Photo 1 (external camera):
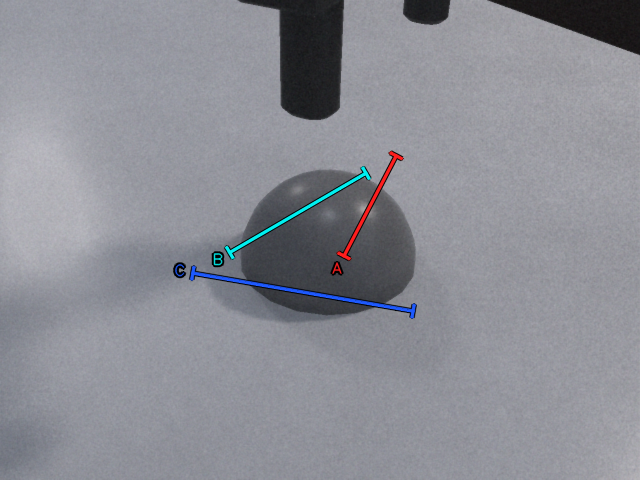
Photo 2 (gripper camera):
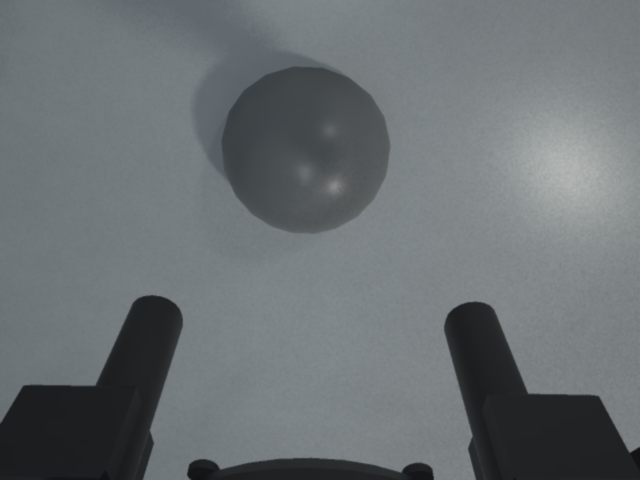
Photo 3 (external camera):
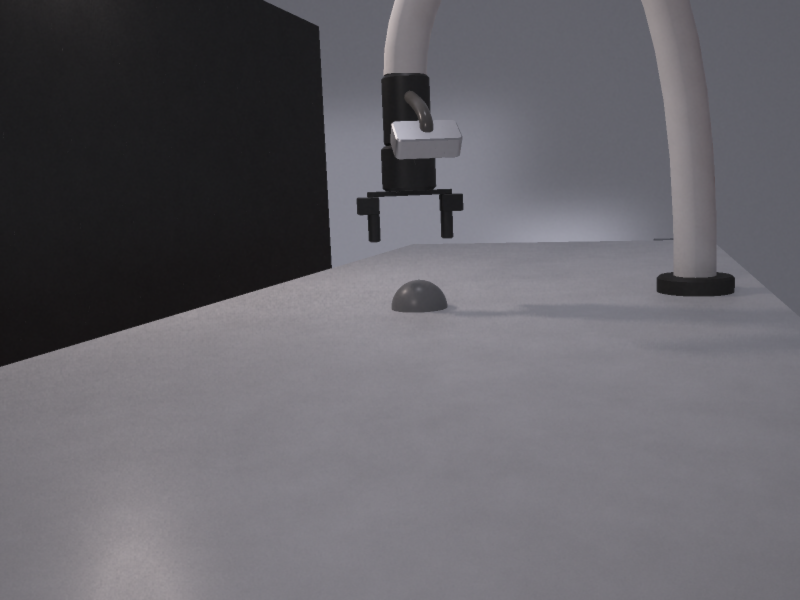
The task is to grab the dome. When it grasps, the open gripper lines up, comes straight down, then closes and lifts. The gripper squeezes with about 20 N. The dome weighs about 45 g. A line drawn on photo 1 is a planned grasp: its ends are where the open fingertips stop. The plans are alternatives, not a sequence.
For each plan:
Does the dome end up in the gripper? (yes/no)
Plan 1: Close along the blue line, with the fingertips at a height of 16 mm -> no
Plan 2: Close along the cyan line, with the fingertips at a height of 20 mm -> no
